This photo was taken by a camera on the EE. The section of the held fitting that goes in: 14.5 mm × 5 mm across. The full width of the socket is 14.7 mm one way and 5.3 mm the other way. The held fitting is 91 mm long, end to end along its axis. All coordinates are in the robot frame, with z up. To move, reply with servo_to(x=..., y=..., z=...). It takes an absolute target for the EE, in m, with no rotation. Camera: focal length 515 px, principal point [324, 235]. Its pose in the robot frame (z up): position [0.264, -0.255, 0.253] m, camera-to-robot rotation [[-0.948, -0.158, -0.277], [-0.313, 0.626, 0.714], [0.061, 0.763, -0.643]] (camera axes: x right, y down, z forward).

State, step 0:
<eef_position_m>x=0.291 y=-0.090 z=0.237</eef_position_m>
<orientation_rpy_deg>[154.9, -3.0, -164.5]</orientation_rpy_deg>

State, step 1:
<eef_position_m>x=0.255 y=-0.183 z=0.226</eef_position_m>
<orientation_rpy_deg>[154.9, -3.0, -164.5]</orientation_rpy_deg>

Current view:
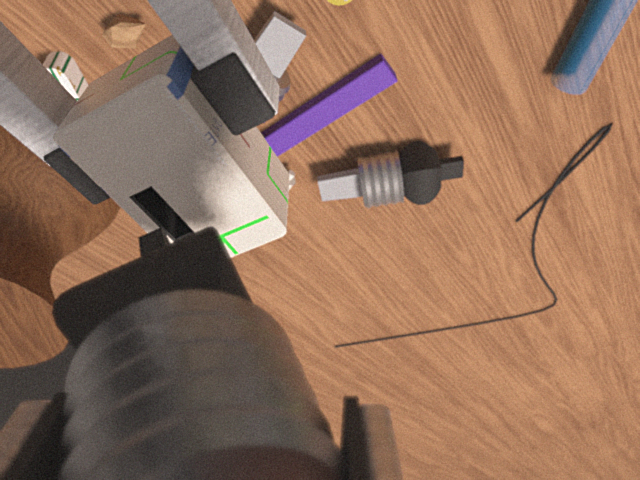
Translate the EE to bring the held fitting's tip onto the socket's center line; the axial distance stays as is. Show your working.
Now at x=0.255 y=-0.183 z=0.226
Move by x=0.003 y=0.000 z=0.000
x: 0.255 + 0.003 = 0.258
y: -0.183 + 0.000 = -0.183
z: 0.226 + 0.000 = 0.226
Answer: servo_to(x=0.258, y=-0.183, z=0.226)
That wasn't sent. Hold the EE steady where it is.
servo_to(x=0.255, y=-0.183, z=0.226)
